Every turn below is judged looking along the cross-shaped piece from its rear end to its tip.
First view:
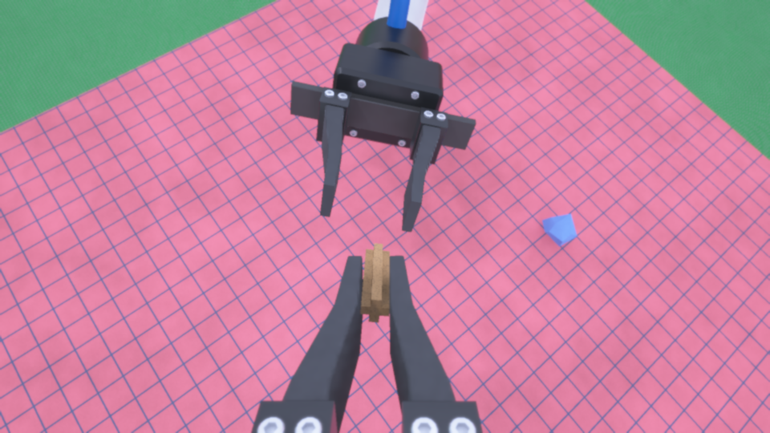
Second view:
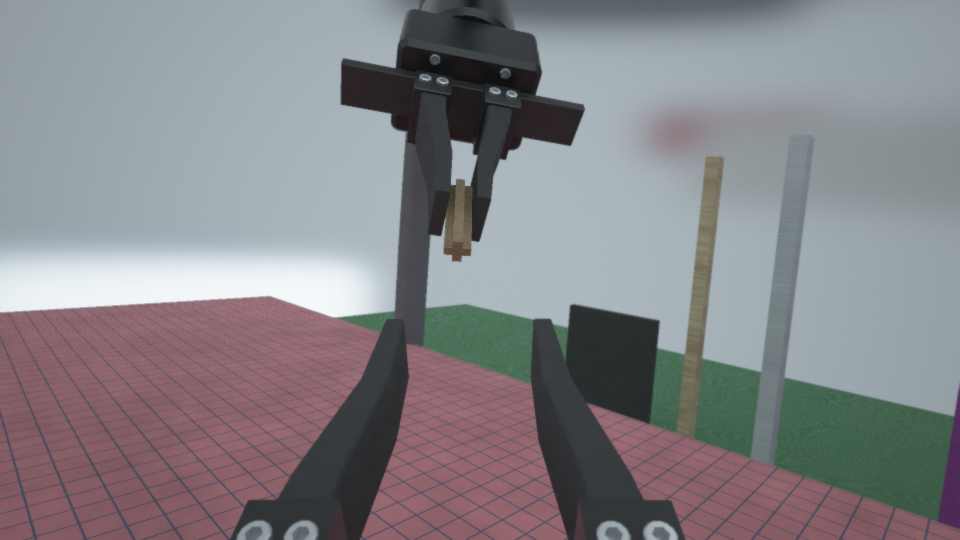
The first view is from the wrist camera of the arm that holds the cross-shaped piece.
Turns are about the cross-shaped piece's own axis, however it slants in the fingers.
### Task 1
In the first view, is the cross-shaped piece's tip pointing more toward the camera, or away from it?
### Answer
away
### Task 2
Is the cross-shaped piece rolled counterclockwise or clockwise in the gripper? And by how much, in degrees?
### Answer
clockwise, 7°
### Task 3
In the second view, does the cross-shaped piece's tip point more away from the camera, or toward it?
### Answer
toward
